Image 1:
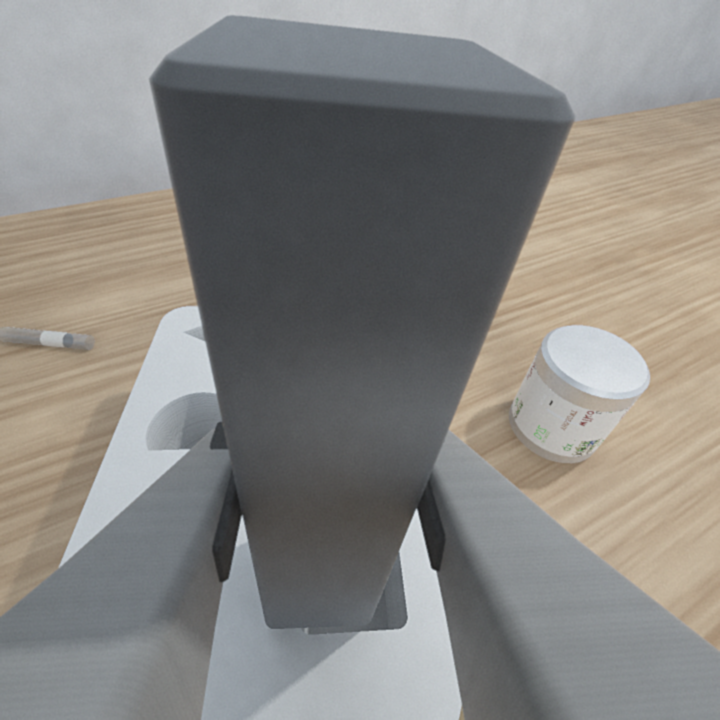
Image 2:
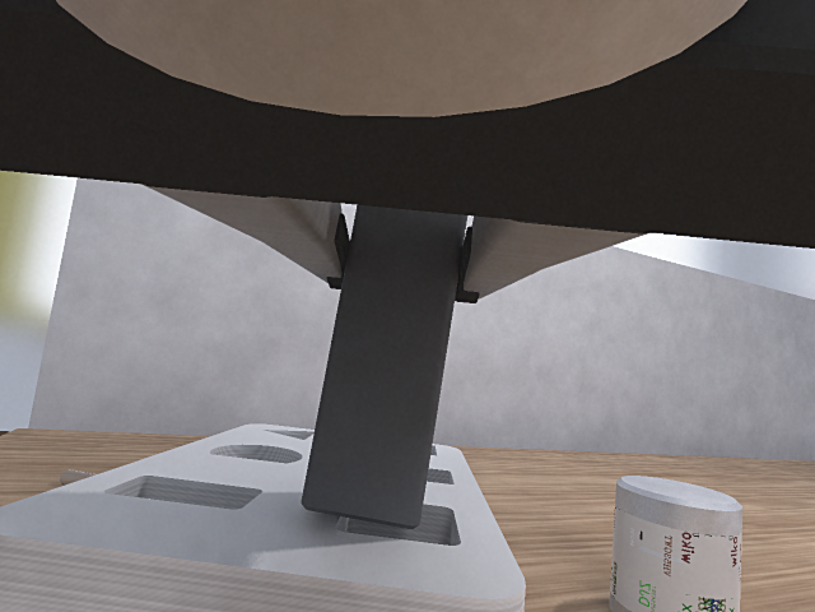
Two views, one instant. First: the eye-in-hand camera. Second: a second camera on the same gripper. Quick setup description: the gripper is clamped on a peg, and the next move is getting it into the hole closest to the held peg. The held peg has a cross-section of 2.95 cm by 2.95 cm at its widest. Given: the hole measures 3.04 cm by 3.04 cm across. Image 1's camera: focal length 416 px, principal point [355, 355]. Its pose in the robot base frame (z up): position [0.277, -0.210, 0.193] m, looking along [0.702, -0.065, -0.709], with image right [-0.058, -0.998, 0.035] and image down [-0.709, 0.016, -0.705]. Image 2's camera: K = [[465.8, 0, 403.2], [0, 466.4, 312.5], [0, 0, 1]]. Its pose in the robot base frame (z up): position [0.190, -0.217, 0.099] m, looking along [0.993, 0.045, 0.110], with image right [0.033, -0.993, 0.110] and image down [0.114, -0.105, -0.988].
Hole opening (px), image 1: [351, 572]
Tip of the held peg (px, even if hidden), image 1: [319, 570]
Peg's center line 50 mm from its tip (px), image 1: [326, 484]
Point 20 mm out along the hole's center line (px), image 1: [354, 547]
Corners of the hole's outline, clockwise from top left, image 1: [302, 524], [395, 520], [409, 628], [299, 635]
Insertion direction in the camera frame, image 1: [-0.03, 0.70, 0.71]
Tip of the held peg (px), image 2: [364, 504]
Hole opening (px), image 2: [399, 517]
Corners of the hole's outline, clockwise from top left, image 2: [351, 495], [452, 507], [462, 547], [332, 530]
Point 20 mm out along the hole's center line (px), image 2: [407, 441]
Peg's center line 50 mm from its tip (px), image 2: [396, 321]
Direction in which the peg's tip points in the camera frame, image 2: [-0.17, 0.98, -0.13]
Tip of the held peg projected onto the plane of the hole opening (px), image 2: [363, 512]
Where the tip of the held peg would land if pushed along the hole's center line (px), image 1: [319, 572]
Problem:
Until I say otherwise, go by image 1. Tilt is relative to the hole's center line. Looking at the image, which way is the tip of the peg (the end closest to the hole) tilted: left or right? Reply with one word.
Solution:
left
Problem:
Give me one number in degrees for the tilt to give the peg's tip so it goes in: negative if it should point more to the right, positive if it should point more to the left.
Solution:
-3°
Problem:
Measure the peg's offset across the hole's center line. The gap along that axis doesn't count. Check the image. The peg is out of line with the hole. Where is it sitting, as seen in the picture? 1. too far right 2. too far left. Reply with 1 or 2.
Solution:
2
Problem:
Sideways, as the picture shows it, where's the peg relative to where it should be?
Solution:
Too far left
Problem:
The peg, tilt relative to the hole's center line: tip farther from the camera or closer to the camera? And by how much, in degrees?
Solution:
Closer, 1°
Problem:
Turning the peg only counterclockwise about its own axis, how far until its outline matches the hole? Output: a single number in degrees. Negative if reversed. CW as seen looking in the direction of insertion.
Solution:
0
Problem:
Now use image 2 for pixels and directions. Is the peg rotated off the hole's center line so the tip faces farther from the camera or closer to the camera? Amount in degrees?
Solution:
Closer, 1°
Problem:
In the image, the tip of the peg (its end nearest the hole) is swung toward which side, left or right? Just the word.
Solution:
left
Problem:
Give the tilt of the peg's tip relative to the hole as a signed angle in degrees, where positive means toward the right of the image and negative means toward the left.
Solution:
-3°
